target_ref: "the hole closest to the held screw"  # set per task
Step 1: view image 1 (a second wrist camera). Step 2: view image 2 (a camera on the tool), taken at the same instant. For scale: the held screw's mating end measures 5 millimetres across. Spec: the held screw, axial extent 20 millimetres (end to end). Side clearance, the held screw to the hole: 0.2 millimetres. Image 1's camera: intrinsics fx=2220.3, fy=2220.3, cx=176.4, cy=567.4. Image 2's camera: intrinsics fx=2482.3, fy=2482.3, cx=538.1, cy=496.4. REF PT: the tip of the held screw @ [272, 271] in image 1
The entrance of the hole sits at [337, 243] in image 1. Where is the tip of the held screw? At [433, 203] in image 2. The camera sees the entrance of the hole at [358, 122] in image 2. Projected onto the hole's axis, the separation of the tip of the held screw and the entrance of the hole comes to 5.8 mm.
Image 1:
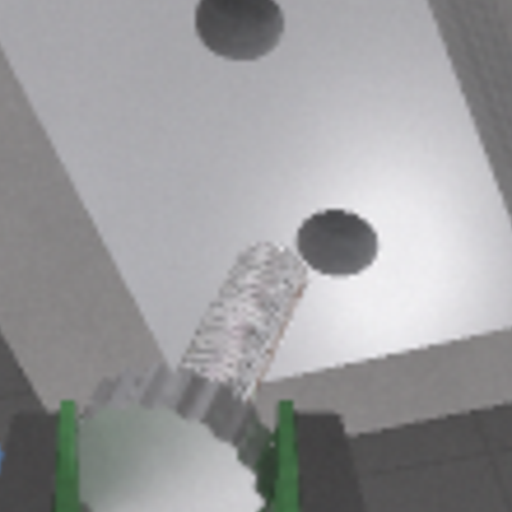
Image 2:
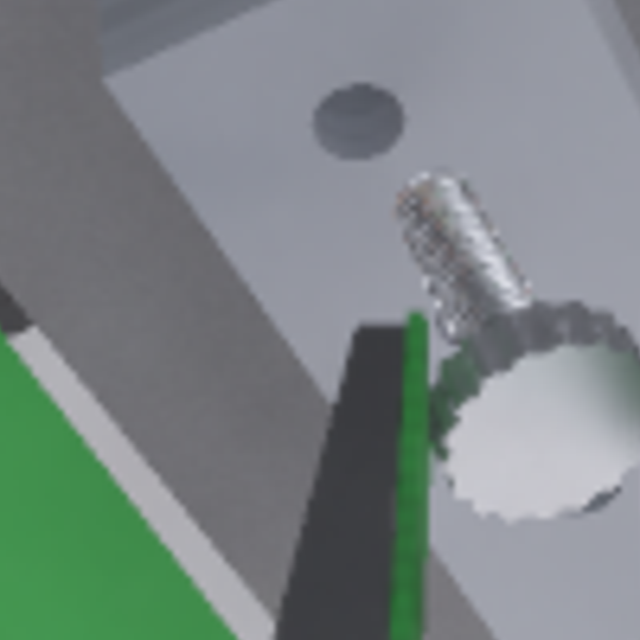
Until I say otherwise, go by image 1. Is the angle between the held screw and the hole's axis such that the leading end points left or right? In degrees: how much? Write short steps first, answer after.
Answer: Leading end at [272, 271]
20 mm back along its center line: [164, 481]
If it were straight, that would be at [229, 490]
The difference has a component of 65.7 px left
At about 17.63 px/mm, that's 65.7 / 17.63 = 3.7 mm
Its rear end leans asin(3.7 / 20) = 11° that way, so its leading end points right
Answer: 11° right

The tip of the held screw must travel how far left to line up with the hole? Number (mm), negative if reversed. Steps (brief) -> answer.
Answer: Leading end at [272, 271], hole at [337, 243]
Gap along the axis ≈ 5.8 mm
Pushed straight in, it lands at [283, 216]
Its miss has a component of 57.9 px left
Scale that way ≈ 15.46 px/mm
Offset = 57.9 / 15.46 = 3.7 mm
Answer: -3.7

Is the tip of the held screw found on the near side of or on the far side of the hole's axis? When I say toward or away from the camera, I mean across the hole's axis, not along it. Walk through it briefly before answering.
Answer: Image 1: leading end at [272, 271], hole at [337, 243]
Image 2: leading end at [433, 203], hole at [358, 122]
Let g be the gap along the axis, d the offset away from image 1's camera, and s the offset to the right in image 1
s ≈ -3.7 mm
In image 1 it looks 2.4 mm out along the axis: 0.61 g + 0.79 d + 0.02 s = 2.4
In image 2 it looks 5.1 mm out along the axis: 0.6 g - 0.79 d - 0.15 s = 5.1
Solving: g = 5.8 mm, d = -1.3 mm
Answer: Near side
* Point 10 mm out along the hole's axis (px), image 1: [320, 342]
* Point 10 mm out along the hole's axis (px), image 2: [376, 230]
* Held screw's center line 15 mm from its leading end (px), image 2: [520, 368]
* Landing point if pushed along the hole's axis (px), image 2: [421, 142]

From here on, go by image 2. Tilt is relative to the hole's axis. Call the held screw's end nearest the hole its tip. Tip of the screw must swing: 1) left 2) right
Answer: 2

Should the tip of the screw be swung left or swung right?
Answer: It should be swung right.
